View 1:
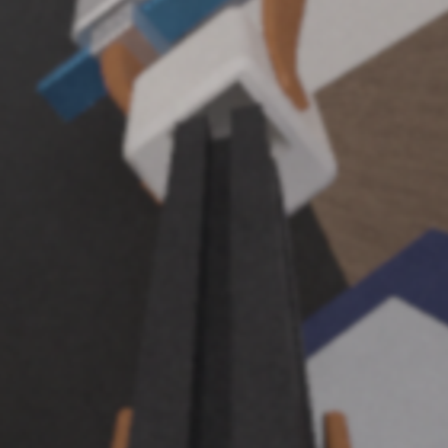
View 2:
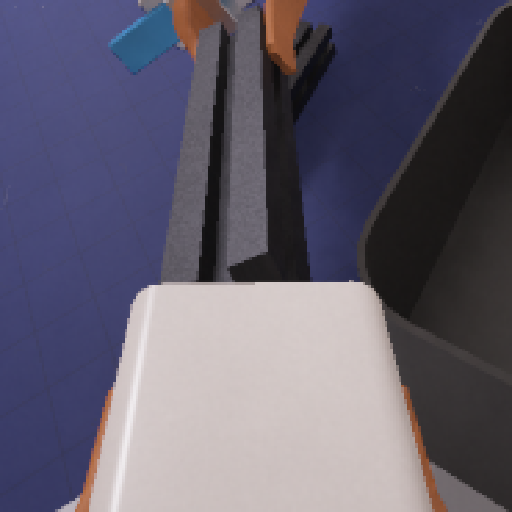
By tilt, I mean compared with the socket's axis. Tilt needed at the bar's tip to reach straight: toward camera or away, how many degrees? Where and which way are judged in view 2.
Toward, 4°
